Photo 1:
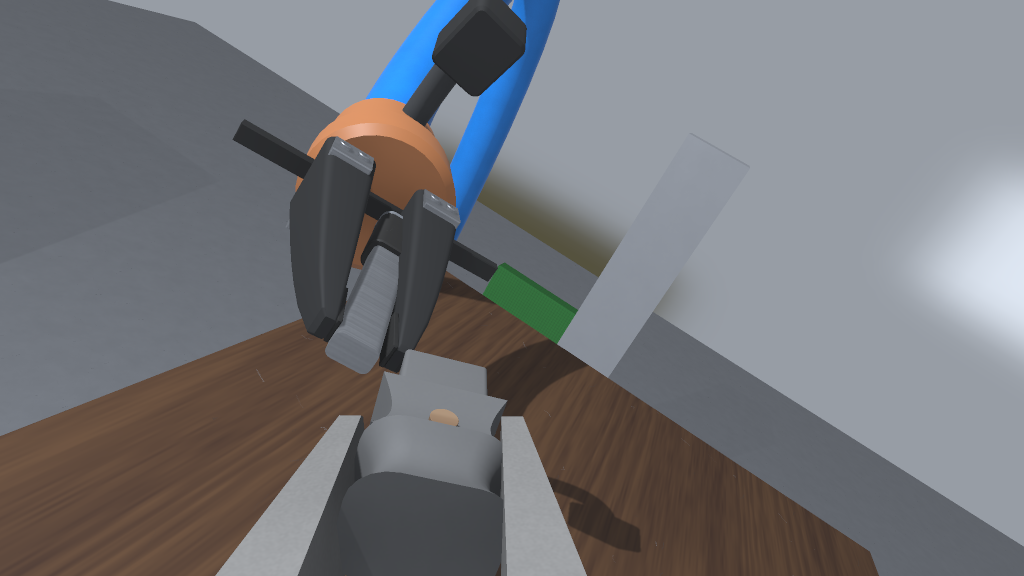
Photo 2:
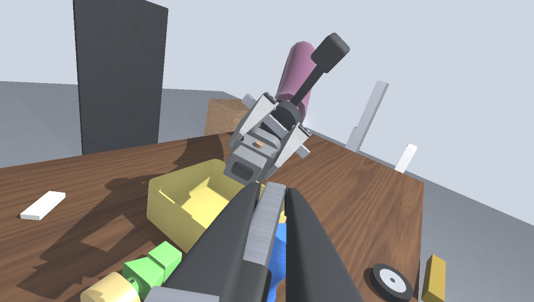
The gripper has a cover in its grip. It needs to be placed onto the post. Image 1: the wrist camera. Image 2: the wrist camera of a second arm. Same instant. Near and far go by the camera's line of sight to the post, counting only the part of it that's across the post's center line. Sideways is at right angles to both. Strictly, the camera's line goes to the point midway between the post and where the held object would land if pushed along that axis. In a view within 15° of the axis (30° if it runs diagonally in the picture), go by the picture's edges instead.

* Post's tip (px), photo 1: (352, 353)
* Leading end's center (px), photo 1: (439, 385)
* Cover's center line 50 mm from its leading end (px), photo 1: (424, 520)
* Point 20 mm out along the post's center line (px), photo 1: (336, 394)
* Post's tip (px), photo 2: (275, 189)
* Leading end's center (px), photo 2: (242, 171)
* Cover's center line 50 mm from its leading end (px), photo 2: (258, 148)
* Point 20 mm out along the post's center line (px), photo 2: (279, 176)
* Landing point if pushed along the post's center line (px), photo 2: (240, 173)
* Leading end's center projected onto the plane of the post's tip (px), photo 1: (439, 379)
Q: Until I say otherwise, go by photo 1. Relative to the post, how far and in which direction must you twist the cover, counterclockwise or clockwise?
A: Twist it 18° clockwise.
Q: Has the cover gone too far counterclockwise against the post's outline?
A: Yes
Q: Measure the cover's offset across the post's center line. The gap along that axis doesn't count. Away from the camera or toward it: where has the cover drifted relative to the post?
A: Away from it
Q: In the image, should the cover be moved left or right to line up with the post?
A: Left
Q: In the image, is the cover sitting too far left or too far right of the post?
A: Right
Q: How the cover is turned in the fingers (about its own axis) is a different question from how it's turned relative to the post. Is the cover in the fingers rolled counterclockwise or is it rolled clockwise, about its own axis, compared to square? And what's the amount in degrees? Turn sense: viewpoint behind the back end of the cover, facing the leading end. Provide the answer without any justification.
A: Clockwise, 16 degrees
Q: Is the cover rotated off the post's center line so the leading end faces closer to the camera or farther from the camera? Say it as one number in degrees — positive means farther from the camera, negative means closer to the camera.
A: 0
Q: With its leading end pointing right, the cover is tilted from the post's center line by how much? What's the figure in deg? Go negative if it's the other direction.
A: 0
